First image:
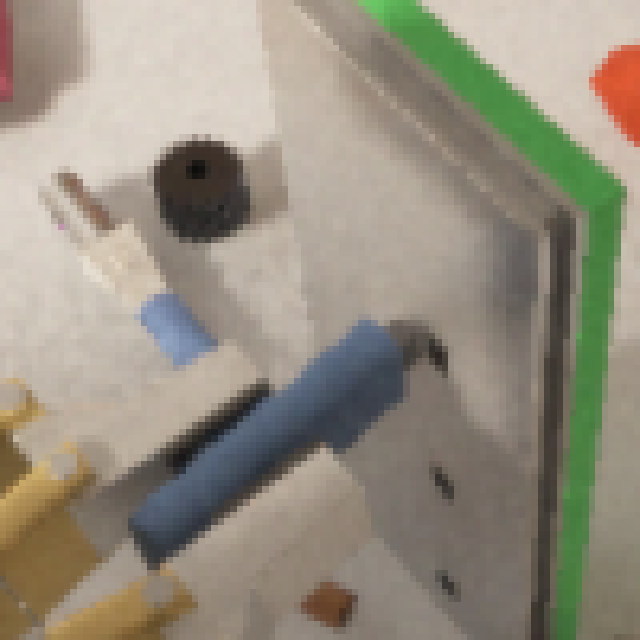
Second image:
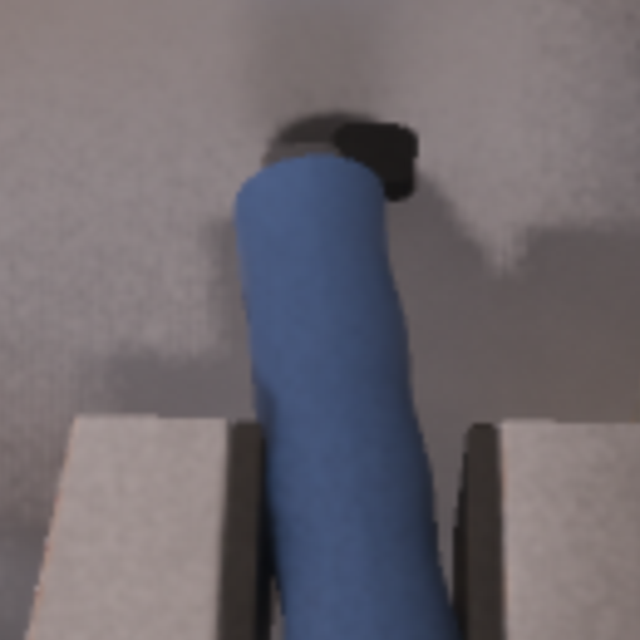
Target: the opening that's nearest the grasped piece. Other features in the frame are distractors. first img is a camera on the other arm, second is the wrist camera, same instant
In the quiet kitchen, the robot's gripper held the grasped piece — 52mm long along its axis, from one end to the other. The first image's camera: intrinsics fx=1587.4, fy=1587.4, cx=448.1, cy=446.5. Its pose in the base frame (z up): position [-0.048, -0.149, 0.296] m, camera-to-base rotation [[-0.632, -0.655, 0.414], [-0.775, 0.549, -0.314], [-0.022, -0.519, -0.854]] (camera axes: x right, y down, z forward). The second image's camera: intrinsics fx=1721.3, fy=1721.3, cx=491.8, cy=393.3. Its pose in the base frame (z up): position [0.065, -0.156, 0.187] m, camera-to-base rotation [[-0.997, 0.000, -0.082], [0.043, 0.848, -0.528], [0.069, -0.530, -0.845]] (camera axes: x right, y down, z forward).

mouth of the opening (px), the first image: (437, 353)
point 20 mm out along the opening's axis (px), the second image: (371, 414)

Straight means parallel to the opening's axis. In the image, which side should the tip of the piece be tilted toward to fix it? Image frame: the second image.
Right

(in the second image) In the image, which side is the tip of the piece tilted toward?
Left
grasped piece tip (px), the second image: (301, 179)

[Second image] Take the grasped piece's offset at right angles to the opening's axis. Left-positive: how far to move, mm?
-4.9 mm

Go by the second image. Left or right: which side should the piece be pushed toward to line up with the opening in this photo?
right
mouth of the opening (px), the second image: (374, 163)
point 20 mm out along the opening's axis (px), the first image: (331, 422)
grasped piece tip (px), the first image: (408, 337)
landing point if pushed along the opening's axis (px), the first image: (417, 332)
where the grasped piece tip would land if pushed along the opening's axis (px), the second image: (302, 160)

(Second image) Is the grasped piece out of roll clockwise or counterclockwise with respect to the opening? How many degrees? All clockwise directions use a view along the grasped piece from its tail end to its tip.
0.0°
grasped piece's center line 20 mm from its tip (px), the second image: (337, 432)
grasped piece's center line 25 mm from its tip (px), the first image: (291, 439)
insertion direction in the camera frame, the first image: [0.78, -0.54, 0.31]
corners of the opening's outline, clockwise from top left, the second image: (331, 122), (418, 124), (415, 201), (333, 199)

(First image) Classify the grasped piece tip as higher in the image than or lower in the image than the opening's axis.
higher

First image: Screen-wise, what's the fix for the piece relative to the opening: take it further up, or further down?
Take it further down on the screen.
